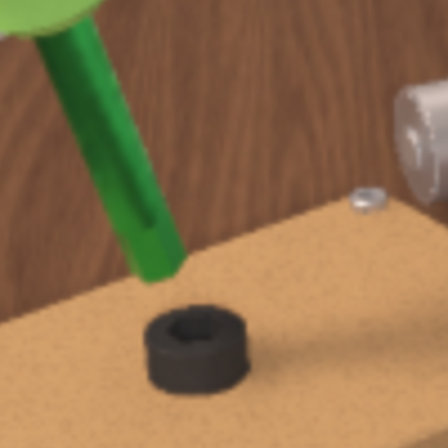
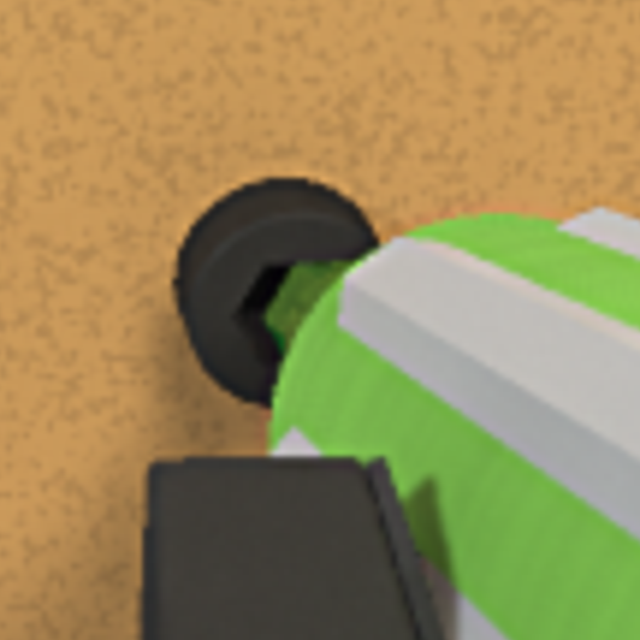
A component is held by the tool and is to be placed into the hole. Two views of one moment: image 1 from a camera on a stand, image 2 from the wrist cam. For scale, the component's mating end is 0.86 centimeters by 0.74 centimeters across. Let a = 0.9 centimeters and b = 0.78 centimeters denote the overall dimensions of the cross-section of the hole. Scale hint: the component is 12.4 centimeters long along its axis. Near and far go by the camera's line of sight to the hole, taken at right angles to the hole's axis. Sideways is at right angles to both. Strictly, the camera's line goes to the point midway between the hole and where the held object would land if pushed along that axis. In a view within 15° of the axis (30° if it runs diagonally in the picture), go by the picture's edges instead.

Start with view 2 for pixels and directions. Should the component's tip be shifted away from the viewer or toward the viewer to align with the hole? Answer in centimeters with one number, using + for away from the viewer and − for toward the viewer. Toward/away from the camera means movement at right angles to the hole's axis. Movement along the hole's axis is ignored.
0.4
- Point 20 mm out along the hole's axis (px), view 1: (183, 206)
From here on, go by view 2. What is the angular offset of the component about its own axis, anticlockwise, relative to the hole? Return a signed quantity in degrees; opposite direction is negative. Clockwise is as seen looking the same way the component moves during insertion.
-2
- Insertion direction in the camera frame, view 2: [-0.03, -0.42, 0.91]
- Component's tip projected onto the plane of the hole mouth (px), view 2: (295, 252)
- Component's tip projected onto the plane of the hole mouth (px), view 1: (168, 338)
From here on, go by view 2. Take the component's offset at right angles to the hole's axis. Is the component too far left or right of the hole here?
right
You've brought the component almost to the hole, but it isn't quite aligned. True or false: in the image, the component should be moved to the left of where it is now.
True
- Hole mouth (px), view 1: (194, 328)
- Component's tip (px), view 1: (160, 268)
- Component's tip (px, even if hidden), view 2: (326, 317)
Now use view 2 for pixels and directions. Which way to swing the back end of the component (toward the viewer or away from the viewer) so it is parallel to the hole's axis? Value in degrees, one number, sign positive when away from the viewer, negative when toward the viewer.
15
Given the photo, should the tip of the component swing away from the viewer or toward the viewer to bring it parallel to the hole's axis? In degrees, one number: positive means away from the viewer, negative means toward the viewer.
-15
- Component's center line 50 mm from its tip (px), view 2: (492, 435)
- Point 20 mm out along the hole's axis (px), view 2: (350, 433)
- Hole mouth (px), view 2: (295, 314)
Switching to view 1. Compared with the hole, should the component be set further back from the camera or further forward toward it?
Further back
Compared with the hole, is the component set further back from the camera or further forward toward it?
Further forward
